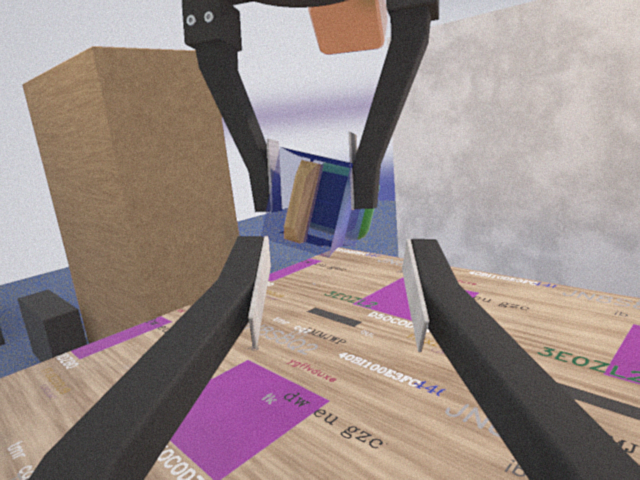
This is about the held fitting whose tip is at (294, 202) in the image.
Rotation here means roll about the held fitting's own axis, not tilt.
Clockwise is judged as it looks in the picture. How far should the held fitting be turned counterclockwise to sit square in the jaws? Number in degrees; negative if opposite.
+16

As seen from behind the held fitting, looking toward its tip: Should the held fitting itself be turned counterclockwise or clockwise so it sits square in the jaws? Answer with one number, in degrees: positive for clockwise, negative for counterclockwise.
+16
